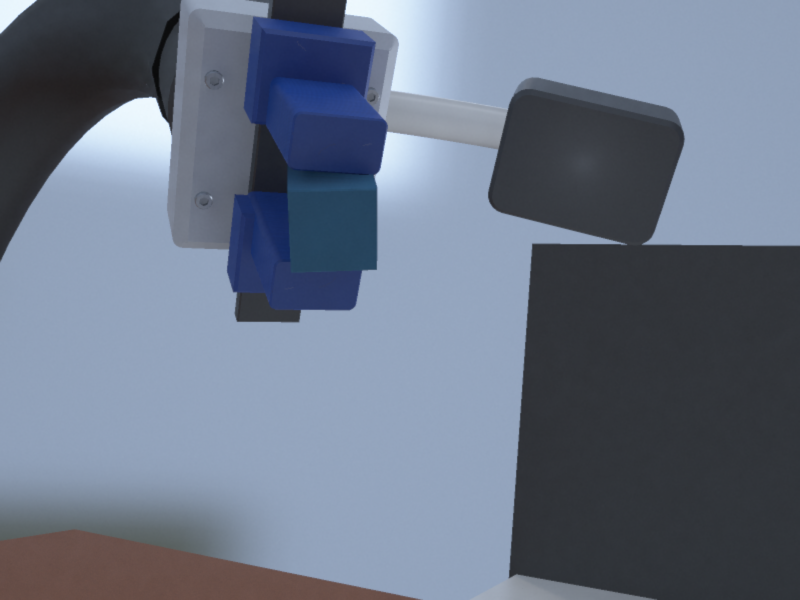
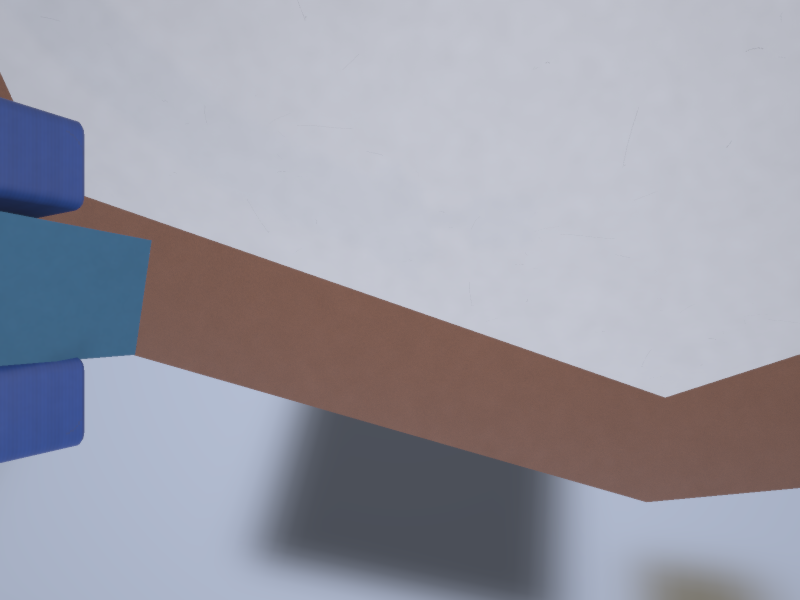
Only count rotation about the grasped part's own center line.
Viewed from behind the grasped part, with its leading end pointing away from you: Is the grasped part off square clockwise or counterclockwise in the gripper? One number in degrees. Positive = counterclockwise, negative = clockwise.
-9
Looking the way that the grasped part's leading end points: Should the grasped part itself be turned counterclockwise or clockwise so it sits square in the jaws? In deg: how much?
9° counterclockwise
